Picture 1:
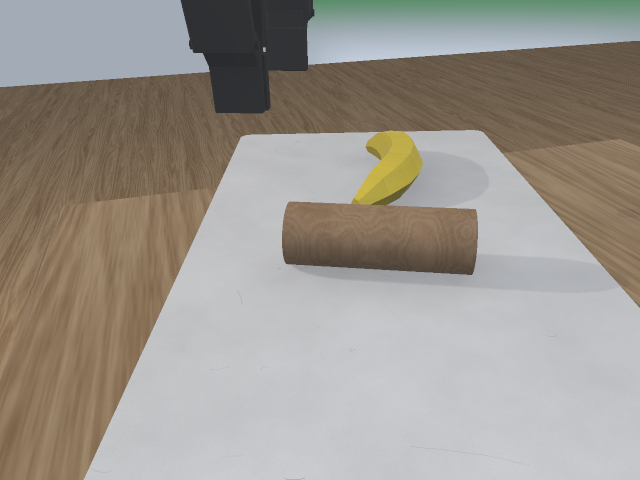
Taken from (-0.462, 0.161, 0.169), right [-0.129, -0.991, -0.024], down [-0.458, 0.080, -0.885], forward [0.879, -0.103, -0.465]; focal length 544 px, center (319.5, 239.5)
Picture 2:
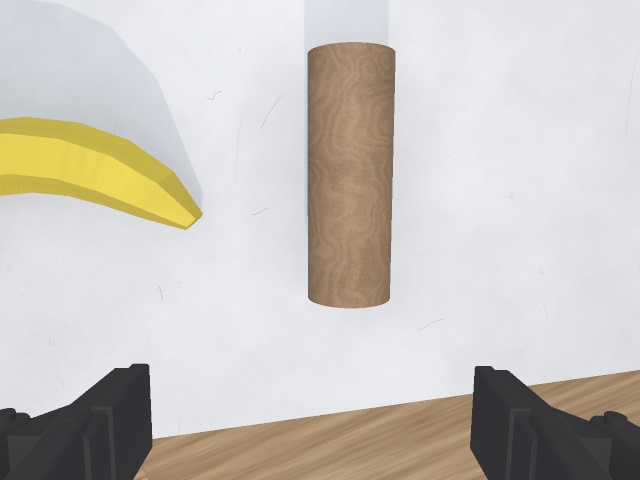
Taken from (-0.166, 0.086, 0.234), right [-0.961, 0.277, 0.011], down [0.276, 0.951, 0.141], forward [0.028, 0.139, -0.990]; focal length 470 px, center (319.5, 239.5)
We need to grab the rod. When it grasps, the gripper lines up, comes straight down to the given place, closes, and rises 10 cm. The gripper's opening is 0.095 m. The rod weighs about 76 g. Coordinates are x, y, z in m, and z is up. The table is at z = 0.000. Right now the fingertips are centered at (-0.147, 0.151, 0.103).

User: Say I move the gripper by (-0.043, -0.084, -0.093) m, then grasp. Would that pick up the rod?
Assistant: Yes

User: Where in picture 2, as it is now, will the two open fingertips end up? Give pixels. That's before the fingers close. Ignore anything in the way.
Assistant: (249, 119) and (452, 121)

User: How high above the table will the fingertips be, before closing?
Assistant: 0.010 m

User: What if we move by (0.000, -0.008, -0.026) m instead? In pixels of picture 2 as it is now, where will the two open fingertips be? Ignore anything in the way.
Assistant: (170, 349) and (442, 351)

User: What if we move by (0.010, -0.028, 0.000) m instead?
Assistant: (87, 327) and (416, 330)
